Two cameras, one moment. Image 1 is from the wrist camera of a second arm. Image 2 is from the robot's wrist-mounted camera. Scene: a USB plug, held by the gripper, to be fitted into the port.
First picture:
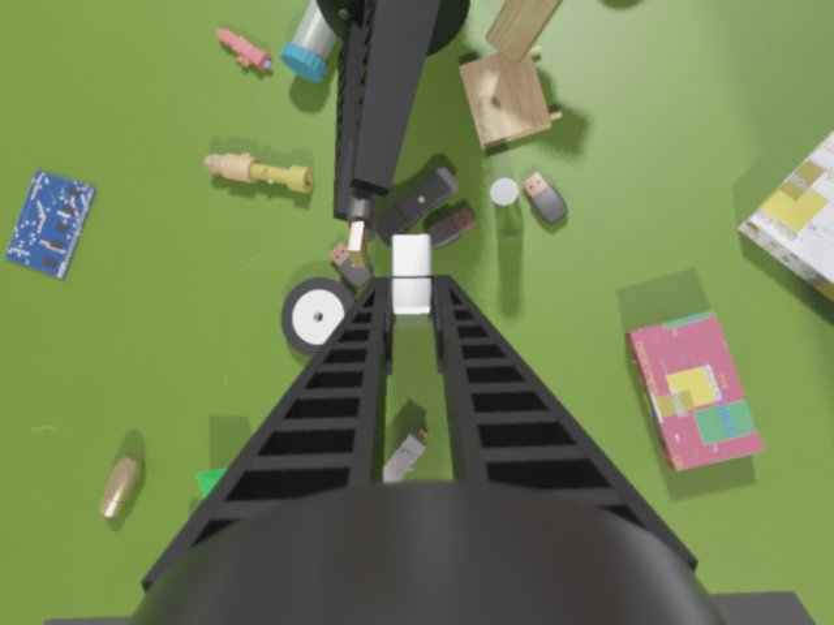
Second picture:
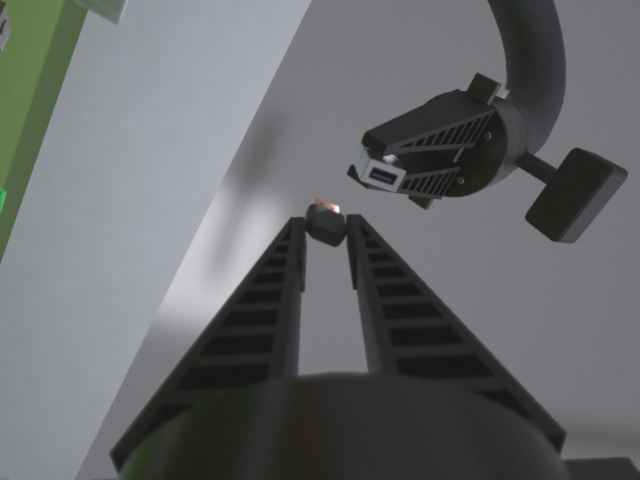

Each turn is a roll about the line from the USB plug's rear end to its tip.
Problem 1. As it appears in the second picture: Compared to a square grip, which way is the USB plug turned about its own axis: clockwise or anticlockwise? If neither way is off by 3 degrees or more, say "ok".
Clockwise

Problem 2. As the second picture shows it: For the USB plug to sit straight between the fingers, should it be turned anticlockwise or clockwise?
Anticlockwise

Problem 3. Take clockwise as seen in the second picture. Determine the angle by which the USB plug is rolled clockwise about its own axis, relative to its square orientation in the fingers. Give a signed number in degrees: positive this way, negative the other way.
27.1
